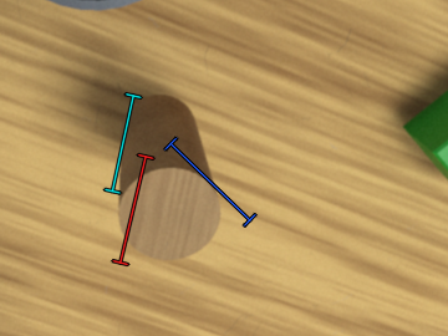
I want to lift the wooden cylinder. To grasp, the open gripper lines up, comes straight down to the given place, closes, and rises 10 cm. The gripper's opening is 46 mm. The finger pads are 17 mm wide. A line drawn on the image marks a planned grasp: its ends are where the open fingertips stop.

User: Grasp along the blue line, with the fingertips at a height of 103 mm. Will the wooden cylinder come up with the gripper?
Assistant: No.
